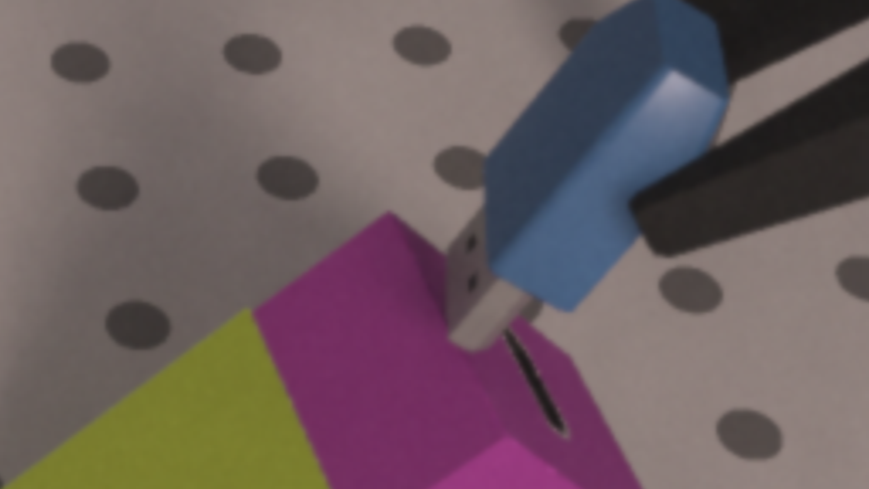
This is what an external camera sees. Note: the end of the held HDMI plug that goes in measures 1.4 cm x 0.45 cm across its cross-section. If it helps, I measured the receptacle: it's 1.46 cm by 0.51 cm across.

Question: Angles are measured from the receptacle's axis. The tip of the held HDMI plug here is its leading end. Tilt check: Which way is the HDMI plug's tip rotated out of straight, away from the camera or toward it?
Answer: The tip is rotated 17° away from the camera.
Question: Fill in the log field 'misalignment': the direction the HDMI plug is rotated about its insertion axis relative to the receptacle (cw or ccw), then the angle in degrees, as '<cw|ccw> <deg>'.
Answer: cw 26
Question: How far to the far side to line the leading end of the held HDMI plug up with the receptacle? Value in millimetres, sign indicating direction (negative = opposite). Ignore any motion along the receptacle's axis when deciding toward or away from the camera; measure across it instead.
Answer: +14.6
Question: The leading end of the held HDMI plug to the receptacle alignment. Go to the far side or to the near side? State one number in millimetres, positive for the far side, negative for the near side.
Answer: +14.6
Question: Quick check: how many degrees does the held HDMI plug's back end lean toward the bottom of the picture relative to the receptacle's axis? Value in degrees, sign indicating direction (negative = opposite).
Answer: -12
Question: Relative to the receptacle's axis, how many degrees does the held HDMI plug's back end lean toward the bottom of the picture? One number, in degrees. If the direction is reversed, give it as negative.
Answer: -12
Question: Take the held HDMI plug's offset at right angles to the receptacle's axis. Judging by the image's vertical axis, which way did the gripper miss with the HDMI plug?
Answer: Up
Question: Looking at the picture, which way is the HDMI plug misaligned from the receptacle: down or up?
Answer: Up
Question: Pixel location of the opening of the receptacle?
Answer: (532, 377)
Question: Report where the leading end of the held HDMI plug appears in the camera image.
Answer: (465, 305)
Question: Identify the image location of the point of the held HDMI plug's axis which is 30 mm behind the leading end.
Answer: (672, 64)
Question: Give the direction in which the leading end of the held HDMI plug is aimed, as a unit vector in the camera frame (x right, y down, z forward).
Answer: [-0.48, 0.65, 0.59]
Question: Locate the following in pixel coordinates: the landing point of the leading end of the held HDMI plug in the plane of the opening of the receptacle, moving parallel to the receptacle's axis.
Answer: (449, 317)
